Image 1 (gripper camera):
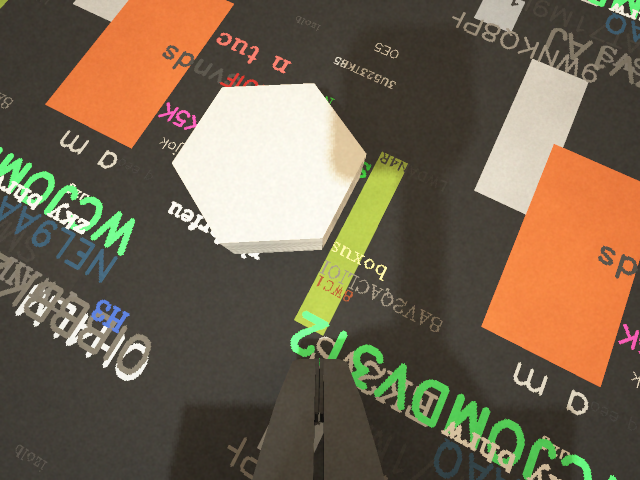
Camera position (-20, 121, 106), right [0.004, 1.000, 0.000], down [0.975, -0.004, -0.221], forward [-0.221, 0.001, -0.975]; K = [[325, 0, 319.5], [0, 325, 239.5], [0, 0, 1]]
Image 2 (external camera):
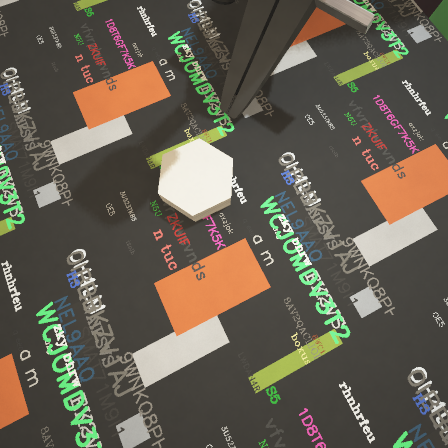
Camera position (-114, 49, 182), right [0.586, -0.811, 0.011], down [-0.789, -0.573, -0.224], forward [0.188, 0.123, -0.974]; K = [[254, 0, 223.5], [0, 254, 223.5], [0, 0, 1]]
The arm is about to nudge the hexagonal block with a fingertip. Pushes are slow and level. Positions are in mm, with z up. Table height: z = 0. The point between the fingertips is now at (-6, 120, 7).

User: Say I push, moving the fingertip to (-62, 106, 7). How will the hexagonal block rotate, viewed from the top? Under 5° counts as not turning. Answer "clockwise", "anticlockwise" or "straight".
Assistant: straight

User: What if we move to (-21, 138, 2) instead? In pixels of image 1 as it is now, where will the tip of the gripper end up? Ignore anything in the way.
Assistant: (375, 311)
